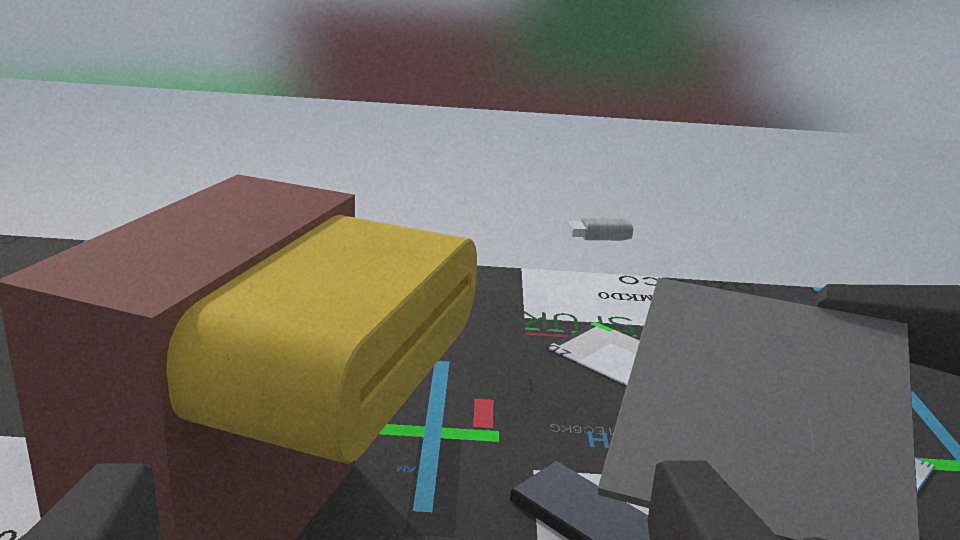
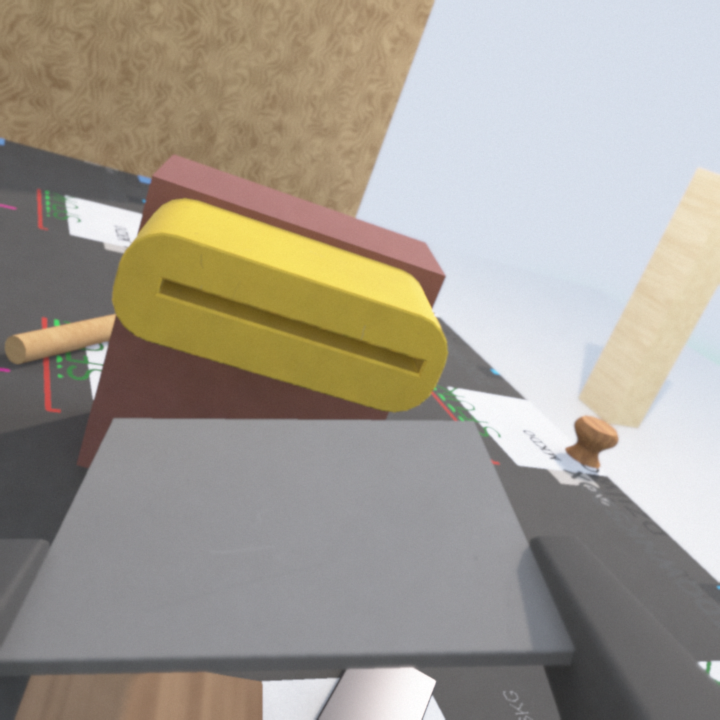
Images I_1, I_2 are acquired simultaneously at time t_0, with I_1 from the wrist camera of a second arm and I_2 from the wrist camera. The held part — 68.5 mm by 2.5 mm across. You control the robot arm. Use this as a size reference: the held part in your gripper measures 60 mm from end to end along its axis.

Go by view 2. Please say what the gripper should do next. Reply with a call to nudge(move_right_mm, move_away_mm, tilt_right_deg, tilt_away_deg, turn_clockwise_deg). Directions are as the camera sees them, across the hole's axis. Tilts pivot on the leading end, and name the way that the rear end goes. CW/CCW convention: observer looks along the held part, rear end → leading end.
nudge(-0.4, 0.2, 0, 0, 18)

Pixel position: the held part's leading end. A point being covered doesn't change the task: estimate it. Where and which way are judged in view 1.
(631,372)

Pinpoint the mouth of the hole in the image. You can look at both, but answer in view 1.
(424,329)

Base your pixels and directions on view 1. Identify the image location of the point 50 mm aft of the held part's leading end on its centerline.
(859,423)

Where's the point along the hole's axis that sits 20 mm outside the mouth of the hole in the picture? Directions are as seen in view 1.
(499,346)

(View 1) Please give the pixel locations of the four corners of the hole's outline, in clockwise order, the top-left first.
(471,272), (470,284), (361,406), (361,390)

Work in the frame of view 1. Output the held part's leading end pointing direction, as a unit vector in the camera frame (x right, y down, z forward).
[-0.94, -0.18, 0.28]

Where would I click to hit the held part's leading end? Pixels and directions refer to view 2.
(297,425)

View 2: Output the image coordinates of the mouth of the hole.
(295,329)

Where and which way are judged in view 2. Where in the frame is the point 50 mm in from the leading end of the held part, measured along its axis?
(294,603)

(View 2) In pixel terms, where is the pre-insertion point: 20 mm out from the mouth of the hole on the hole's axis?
(295,359)

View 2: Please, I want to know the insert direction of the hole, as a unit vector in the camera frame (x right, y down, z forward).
[-0.08, -0.39, 0.92]

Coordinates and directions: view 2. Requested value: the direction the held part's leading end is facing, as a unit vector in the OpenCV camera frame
[-0.07, -0.39, 0.92]

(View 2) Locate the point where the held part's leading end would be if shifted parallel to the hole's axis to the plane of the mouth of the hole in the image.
(297,328)

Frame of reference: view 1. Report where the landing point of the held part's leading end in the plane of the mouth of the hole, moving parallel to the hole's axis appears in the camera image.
(424,328)

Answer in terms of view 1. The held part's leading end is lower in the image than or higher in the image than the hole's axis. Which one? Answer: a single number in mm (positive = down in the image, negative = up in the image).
0
